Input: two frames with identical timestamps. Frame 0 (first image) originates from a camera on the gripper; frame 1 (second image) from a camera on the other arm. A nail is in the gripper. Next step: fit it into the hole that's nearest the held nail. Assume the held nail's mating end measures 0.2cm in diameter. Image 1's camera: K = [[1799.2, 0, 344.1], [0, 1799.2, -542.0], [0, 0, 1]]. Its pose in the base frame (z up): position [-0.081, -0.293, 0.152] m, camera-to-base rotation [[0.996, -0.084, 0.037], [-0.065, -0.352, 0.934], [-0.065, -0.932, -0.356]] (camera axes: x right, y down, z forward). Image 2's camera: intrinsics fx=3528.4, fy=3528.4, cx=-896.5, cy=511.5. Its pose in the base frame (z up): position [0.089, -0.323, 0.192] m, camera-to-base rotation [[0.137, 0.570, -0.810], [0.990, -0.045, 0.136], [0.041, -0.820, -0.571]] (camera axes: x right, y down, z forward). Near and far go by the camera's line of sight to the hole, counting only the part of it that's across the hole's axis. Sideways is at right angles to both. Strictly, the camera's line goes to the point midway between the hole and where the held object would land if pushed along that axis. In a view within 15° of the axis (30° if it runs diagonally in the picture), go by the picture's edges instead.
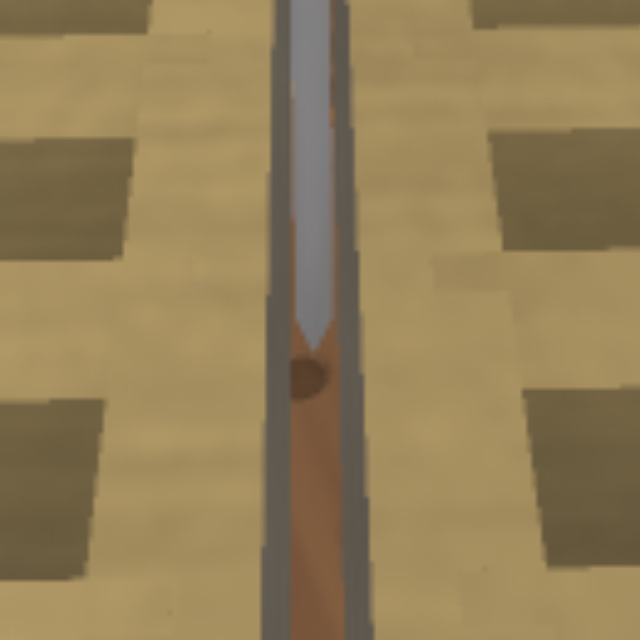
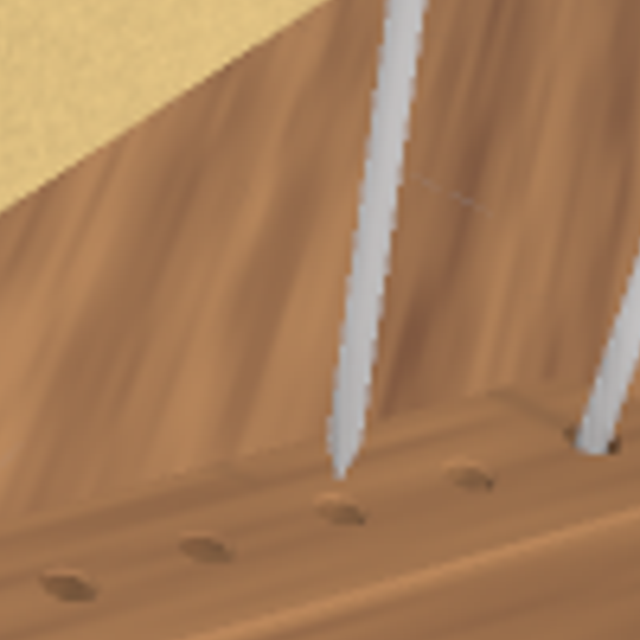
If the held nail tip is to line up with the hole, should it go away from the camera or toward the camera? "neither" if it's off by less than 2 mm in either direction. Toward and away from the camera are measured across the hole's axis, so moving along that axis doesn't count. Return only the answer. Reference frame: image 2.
neither
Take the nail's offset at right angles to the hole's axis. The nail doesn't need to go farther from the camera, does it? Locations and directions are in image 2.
Yes, it does.
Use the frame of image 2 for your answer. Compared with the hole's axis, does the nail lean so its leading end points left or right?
Right
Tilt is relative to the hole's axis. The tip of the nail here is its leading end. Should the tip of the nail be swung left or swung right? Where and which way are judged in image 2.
It should be swung left.
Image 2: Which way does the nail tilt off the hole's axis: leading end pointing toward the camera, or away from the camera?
Away
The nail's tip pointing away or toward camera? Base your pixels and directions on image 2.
away
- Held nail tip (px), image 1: (314, 349)
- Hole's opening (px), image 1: (299, 374)
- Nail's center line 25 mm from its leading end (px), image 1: (310, 38)
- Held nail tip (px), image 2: (339, 477)
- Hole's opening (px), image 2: (340, 509)
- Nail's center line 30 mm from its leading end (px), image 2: (395, 78)
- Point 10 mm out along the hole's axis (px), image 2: (378, 379)
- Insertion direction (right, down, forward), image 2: [-0.04, 0.82, 0.57]
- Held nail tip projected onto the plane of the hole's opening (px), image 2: (326, 519)
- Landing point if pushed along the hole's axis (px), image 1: (318, 392)
